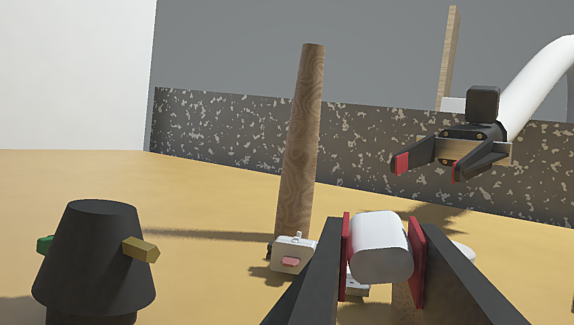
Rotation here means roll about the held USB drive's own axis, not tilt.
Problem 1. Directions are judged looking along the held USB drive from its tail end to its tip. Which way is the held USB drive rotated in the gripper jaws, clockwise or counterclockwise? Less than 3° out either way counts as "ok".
Counterclockwise
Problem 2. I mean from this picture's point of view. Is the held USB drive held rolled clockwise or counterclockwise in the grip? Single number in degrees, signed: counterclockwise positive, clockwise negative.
+10.0
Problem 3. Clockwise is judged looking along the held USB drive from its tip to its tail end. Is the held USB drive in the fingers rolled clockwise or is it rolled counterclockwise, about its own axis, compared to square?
Clockwise
